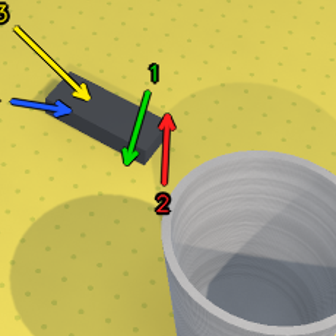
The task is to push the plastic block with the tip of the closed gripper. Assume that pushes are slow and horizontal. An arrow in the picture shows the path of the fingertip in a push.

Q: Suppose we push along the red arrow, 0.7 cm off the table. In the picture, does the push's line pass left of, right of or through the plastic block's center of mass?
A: Right of it

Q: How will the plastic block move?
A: It slides, and turns counterclockwise by about 35° (seen from above).
